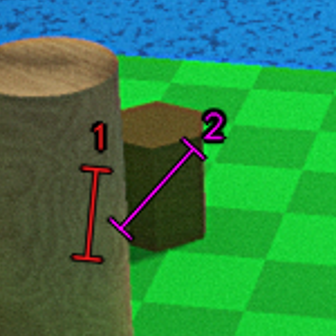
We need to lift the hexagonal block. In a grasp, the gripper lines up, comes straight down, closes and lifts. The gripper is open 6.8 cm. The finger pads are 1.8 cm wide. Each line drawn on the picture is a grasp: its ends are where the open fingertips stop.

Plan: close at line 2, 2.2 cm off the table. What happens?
It's held firmly, and lifts cleanly.
